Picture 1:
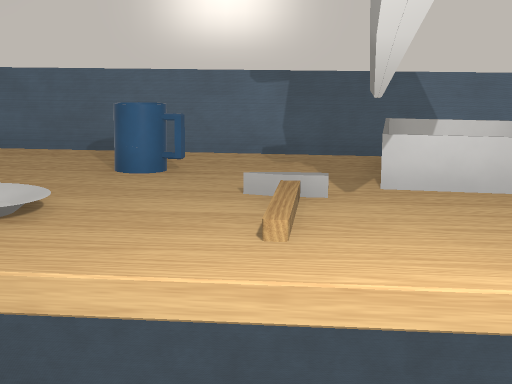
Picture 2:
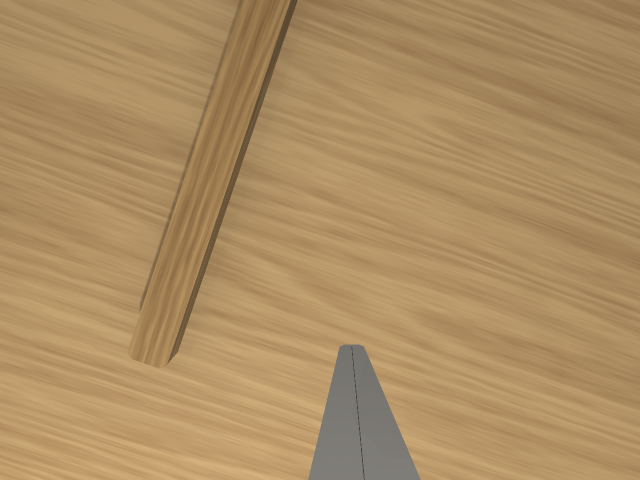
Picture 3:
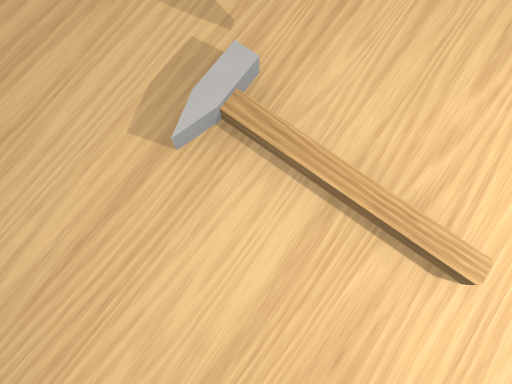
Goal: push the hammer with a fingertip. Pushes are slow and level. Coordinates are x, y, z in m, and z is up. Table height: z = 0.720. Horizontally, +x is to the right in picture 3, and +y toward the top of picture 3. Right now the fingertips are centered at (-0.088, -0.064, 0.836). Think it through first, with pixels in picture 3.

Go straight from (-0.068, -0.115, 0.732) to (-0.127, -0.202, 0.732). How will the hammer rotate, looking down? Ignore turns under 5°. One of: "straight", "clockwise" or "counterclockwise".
Center of mass: (235, 103)
Path: (484, 196) to (416, 320)
Looking along the push, its line passes 0.195 m left of the center of mass.
Pushing on the left turns it clockwise.
Answer: clockwise
